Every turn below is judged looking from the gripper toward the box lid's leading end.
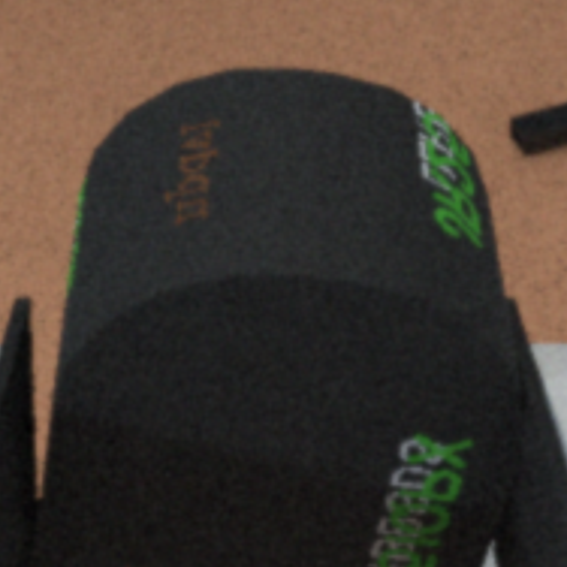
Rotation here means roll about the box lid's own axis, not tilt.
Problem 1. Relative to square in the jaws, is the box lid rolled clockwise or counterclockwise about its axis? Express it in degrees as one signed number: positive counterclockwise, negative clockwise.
-9
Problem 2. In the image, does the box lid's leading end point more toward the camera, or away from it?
away
